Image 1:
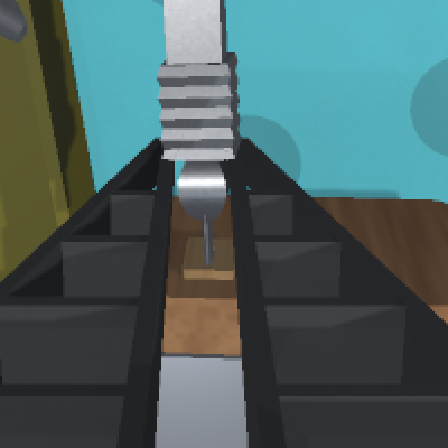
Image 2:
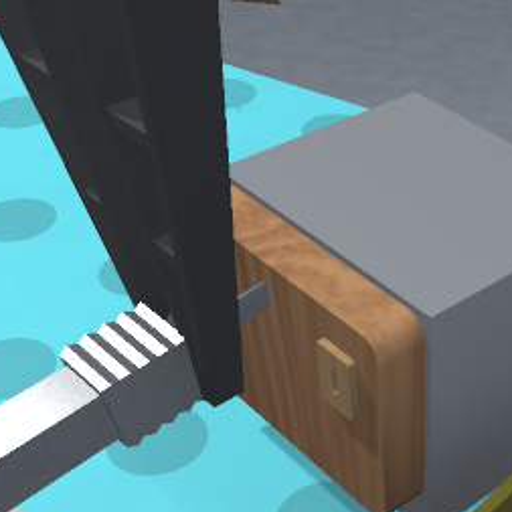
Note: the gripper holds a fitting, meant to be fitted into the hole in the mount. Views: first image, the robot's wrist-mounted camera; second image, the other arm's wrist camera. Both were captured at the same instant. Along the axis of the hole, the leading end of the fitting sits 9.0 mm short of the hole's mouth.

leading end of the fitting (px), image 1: (209, 259)
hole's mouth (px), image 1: (210, 253)
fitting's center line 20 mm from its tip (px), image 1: (201, 119)
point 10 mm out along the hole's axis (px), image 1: (210, 196)
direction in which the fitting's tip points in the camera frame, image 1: [0.05, 0.98, 0.21]
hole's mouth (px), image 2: (334, 382)
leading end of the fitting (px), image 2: (267, 293)
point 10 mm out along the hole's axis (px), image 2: (284, 410)
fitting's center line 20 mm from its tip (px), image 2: (148, 368)
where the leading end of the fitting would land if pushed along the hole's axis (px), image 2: (318, 268)
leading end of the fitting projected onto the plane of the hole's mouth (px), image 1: (209, 317)
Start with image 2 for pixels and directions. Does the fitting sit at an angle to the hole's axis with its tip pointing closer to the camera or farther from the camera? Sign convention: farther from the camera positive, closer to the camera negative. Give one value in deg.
-1
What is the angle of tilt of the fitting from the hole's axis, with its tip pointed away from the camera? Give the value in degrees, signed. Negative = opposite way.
-1
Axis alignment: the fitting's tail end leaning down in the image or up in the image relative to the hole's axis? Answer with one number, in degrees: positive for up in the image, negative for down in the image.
-5
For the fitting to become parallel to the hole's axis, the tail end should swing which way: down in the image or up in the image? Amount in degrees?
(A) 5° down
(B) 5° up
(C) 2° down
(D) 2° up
B
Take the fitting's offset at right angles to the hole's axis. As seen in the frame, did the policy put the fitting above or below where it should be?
Above
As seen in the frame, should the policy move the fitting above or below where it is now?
Below
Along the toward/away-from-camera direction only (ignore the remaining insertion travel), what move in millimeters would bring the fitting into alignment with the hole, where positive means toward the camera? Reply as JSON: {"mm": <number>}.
{"mm": -13}
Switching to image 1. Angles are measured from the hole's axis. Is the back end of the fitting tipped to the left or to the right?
left
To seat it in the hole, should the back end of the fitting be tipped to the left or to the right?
right
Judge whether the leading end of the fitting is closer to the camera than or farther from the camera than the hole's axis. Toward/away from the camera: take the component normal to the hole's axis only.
closer
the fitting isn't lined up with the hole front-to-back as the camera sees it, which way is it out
forward, toward the camera
